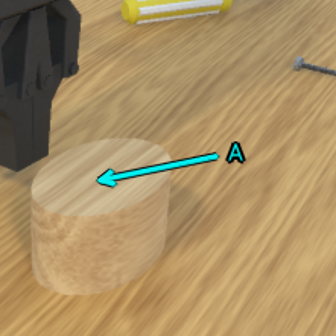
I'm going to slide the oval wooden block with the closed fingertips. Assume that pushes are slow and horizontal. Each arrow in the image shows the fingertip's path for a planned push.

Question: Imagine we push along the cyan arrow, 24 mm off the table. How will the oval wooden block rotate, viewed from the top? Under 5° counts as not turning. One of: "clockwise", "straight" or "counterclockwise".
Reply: counterclockwise
